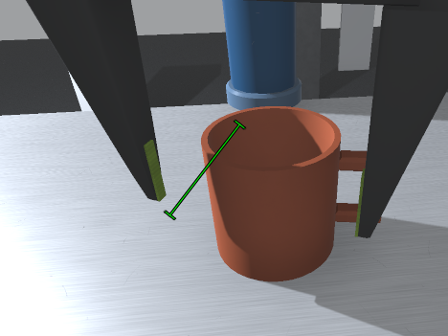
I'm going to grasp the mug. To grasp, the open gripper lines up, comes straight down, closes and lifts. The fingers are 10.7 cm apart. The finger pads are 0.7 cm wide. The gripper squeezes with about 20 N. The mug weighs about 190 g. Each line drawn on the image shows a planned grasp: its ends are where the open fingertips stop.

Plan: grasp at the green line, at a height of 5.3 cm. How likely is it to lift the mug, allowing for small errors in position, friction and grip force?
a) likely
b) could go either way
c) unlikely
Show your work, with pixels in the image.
Open fingertips: [169, 215] and [239, 124]
Way in: clear.
The fingers overlap it by 2.5 cm from their tips.
They meet a corner or a slope.
That's too steep for friction to hold.
Answer: c
